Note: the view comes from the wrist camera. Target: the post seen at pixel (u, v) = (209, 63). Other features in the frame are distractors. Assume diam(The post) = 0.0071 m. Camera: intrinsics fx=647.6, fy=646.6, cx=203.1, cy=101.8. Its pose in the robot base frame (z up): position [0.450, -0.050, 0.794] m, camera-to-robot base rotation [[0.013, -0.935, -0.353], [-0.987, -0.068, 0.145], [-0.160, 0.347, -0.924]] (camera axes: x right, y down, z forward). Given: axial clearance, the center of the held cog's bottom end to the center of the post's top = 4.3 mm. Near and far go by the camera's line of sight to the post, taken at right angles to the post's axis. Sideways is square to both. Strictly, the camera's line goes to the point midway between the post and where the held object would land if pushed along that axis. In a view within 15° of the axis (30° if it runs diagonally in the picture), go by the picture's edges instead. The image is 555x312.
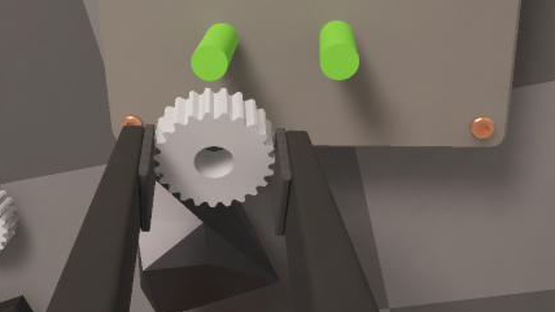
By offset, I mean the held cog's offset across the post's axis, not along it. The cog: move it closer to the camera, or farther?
Closer
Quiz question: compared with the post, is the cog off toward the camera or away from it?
Away from it
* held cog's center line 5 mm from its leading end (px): (214, 152)
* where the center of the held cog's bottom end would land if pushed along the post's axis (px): (217, 127)
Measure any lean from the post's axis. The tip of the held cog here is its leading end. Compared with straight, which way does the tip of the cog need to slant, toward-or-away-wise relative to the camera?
Away from the camera
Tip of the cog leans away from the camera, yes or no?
No
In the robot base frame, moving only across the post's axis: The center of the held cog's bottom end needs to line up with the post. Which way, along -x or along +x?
+x
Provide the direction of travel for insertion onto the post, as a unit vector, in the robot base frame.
[0.00, 0.00, -1.00]
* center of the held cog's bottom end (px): (214, 136)
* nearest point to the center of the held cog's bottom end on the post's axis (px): (205, 70)
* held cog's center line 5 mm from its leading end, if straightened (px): (210, 146)
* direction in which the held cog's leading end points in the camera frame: [0.02, -0.57, 0.82]
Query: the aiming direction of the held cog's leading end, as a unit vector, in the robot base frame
[0.24, 0.14, -0.96]
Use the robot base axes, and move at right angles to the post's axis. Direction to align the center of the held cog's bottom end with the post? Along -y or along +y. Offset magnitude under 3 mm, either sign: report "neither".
neither
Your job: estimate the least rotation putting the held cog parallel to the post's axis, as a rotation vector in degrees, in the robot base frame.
[-8, 14, 0]
